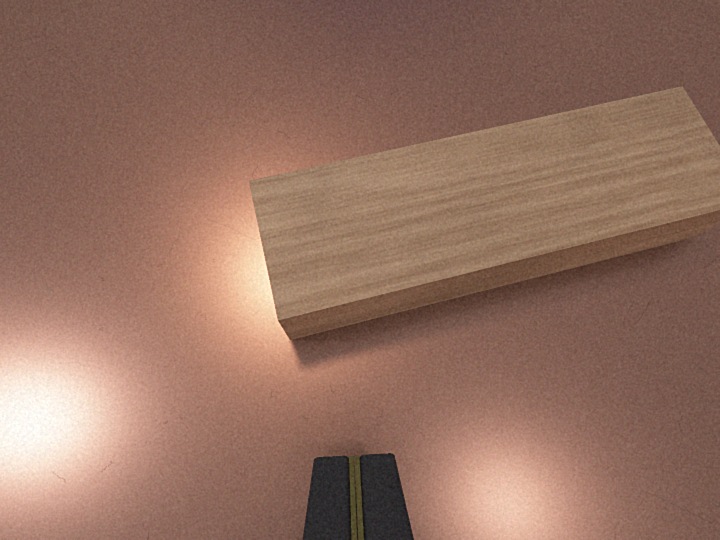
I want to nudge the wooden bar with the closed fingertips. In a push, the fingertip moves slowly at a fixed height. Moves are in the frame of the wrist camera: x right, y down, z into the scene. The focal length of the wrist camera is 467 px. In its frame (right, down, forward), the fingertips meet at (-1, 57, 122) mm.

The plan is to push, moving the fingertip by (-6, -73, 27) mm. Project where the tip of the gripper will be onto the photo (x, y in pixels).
(339, 219)

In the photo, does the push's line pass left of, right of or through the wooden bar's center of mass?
Left of it

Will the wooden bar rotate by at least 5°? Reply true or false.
true

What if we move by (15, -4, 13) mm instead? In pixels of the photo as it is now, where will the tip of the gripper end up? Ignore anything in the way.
(408, 452)

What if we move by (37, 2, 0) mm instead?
(495, 493)

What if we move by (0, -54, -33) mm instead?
(353, 282)
